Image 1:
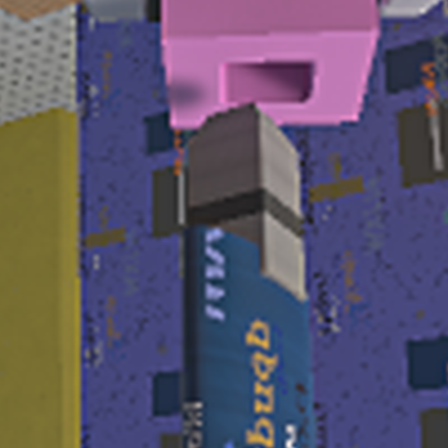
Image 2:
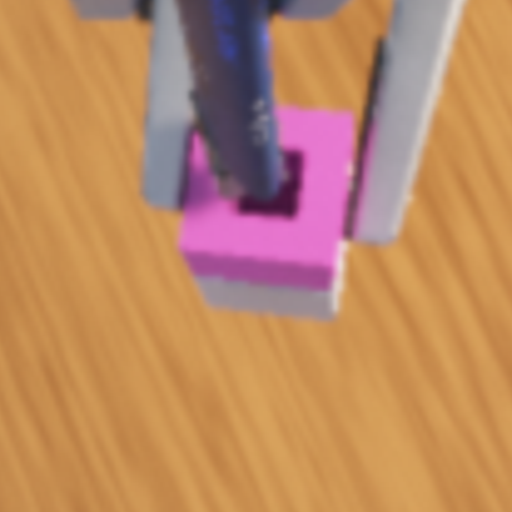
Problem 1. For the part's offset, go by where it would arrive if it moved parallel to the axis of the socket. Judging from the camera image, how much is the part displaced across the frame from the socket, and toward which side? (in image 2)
2.7 mm toward the left
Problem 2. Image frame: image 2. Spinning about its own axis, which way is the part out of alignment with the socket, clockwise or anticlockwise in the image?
It's out anticlockwise.
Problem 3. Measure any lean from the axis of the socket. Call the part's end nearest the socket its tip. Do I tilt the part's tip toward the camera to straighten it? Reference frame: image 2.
No.
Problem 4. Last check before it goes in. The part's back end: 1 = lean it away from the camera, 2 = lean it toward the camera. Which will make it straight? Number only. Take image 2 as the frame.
2
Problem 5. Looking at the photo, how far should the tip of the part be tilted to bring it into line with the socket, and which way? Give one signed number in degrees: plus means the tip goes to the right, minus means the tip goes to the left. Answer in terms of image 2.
1.6°
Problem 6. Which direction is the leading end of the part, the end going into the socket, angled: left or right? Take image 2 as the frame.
left
